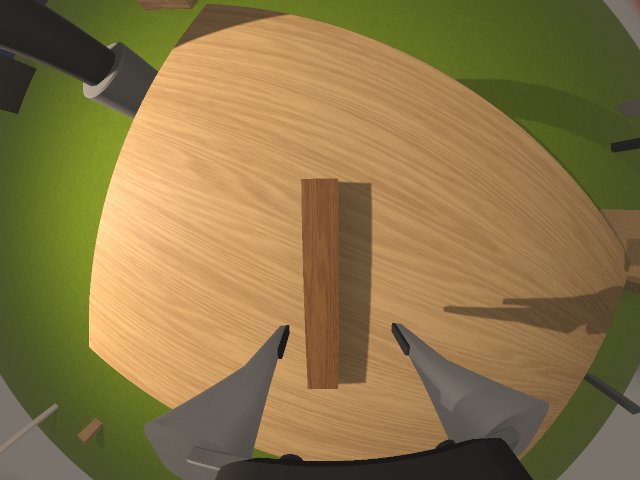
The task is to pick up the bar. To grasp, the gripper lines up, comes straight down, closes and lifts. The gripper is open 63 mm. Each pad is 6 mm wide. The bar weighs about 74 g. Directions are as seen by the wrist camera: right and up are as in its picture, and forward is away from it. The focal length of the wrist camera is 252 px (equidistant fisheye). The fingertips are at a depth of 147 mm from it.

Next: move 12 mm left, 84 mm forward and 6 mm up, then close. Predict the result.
It's held firmly, and lifts cleanly.

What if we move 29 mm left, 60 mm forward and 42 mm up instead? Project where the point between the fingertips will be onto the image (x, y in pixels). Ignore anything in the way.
(300, 254)

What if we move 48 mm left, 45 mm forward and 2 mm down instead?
(275, 311)
